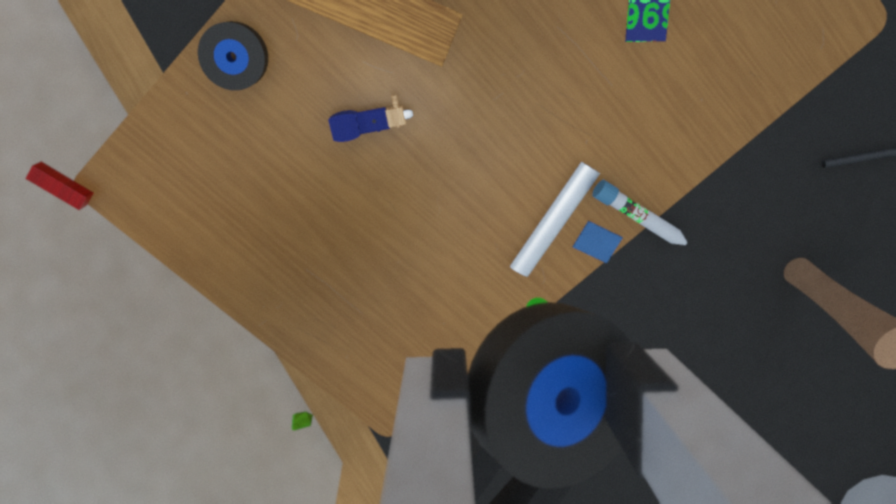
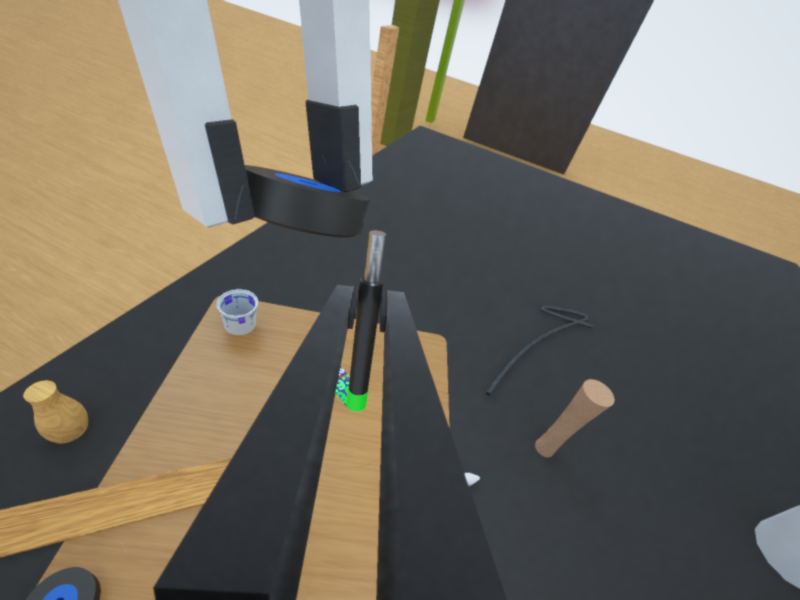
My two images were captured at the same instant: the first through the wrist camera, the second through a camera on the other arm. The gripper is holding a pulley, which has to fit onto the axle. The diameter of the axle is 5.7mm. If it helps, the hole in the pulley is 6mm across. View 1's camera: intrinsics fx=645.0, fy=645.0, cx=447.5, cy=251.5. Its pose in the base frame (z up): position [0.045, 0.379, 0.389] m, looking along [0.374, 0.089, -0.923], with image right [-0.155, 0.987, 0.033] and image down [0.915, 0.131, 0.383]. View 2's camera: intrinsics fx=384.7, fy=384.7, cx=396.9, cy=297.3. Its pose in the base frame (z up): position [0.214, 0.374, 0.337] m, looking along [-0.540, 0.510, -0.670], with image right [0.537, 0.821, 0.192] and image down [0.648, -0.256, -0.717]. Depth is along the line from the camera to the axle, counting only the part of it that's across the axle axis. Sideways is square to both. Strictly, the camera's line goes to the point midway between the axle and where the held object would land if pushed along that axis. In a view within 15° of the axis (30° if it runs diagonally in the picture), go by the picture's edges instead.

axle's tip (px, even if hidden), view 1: (643, 388)
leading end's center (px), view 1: (541, 384)
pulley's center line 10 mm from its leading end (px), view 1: (565, 399)
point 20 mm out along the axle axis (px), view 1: (689, 422)
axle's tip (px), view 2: (377, 233)
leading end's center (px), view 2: (301, 219)
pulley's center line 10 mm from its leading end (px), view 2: (307, 185)
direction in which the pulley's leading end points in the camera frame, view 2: [-0.27, 0.92, 0.30]
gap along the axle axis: 5.8 mm
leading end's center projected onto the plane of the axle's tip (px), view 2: (300, 237)
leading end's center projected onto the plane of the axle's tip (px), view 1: (532, 375)
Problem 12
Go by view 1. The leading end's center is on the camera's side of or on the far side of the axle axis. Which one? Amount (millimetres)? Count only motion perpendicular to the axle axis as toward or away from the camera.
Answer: camera's side, 23.5 mm
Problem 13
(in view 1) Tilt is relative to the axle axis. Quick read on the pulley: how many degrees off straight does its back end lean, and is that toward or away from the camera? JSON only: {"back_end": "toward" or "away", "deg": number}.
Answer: {"back_end": "away", "deg": 8}
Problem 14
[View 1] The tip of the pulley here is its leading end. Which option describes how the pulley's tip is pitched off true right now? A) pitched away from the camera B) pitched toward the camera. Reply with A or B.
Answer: B
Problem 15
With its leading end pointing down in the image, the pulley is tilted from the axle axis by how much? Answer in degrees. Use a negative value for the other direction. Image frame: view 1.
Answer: 8
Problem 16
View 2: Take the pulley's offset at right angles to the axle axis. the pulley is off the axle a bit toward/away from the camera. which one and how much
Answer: toward, 12.7 mm
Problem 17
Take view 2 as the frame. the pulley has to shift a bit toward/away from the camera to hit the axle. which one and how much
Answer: away, 12.7 mm
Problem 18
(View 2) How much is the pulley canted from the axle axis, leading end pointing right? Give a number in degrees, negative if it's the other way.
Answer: -8
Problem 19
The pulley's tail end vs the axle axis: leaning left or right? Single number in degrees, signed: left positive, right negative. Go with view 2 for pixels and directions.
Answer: -8
